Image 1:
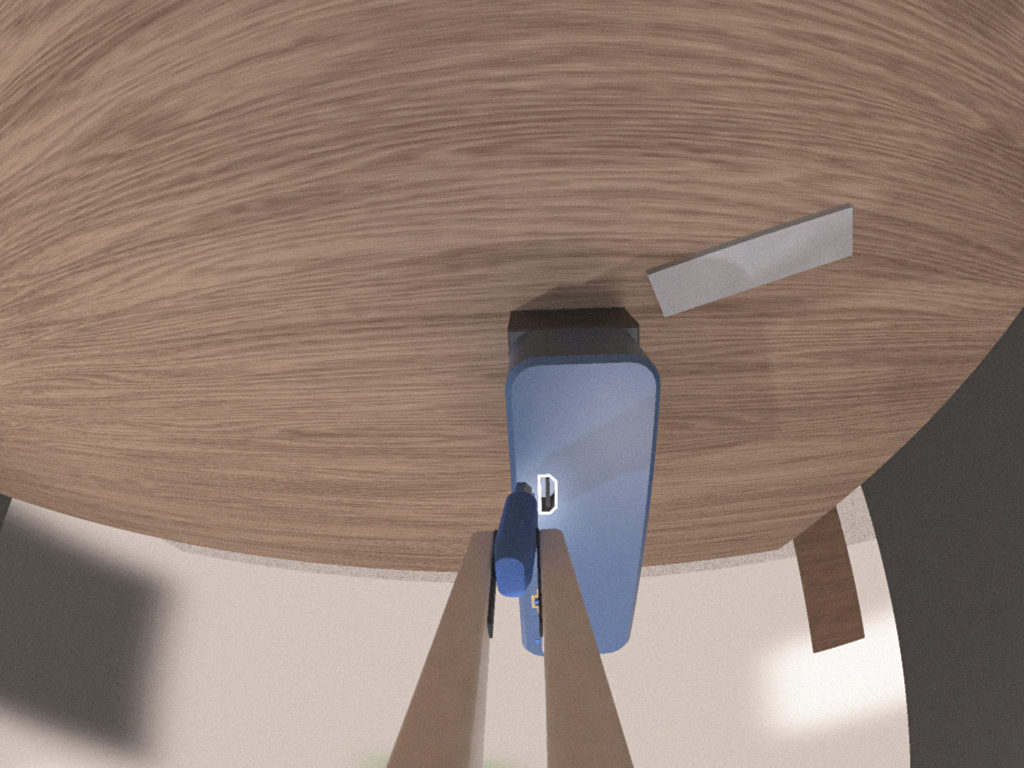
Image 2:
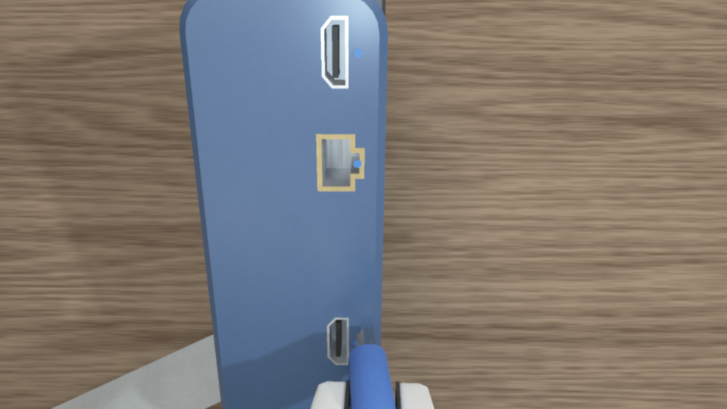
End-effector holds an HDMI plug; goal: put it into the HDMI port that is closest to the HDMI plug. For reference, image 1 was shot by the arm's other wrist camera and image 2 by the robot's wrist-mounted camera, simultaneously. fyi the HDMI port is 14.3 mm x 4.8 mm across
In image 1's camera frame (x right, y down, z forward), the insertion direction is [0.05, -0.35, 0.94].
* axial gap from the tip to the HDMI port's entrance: 3.1 mm
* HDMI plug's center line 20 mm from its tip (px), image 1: (518, 538)
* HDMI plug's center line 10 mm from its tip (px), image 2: (367, 375)
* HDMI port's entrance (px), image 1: (547, 494)
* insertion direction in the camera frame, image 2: [0.00, -0.36, 0.93]
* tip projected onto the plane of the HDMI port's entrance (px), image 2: (364, 342)
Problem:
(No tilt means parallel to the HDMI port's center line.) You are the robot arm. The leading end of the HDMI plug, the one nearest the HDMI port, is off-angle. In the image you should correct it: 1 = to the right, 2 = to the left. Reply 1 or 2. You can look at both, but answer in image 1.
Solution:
2
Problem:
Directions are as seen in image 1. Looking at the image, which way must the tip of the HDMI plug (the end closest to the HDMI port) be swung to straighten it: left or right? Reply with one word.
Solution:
left
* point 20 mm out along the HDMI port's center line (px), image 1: (549, 533)
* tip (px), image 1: (525, 500)
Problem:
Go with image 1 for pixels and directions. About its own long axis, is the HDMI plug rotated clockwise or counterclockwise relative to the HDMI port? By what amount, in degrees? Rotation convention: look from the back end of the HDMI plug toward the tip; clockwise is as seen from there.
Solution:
0°
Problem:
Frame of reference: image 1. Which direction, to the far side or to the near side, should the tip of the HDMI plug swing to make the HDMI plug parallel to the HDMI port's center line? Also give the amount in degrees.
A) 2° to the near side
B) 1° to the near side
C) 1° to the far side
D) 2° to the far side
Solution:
A
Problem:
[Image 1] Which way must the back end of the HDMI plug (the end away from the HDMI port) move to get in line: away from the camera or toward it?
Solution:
Away from the camera
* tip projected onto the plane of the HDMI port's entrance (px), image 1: (525, 494)
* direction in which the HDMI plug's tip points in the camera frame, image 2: [-0.08, -0.39, 0.92]
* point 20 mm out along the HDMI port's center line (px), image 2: (334, 392)
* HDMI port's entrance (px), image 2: (338, 341)
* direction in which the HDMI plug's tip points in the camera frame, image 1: [0.13, -0.32, 0.94]
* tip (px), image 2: (364, 349)
